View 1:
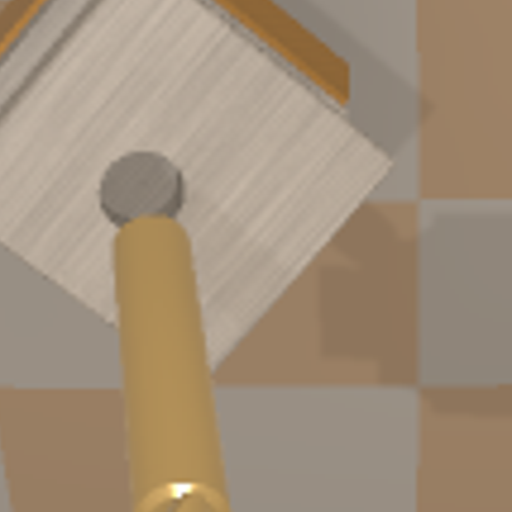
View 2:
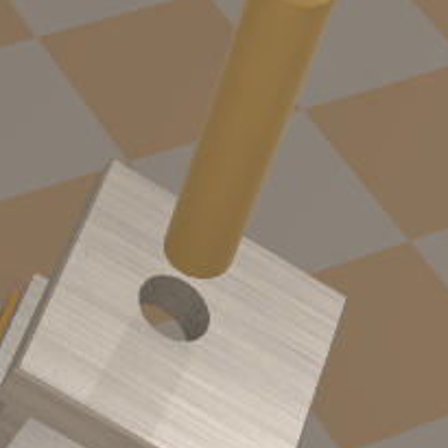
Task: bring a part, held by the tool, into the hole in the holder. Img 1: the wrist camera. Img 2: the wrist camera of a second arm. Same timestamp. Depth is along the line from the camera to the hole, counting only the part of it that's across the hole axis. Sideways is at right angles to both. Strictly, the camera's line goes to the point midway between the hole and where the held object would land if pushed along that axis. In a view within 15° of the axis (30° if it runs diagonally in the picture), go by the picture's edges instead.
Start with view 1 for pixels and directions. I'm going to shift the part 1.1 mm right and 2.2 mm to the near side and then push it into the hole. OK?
Not yet. Swing the part's rear end 7.6° right and 12.2° to the near side, pivoting on its leading end. Then make that move, and guide it straight in.
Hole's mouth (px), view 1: (142, 192)
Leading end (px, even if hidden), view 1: (151, 244)
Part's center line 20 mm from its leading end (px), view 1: (164, 362)
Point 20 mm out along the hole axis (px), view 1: (166, 252)
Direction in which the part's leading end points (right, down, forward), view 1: [-0.02, -0.54, 0.84]
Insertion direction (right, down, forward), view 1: [-0.07, -0.32, 0.94]
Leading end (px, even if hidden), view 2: (197, 253)
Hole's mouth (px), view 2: (174, 308)
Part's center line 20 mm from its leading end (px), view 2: (242, 131)
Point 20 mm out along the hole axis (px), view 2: (259, 199)
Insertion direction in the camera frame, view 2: [-0.38, 0.43, 0.82]
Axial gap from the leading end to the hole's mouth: 10.3 mm
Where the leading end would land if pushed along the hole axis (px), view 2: (155, 307)
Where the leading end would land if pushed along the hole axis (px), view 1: (139, 214)
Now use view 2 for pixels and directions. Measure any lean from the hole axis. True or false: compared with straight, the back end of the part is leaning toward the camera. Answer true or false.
true
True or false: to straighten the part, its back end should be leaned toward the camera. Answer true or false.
false
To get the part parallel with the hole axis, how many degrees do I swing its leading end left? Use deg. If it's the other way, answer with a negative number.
11.0
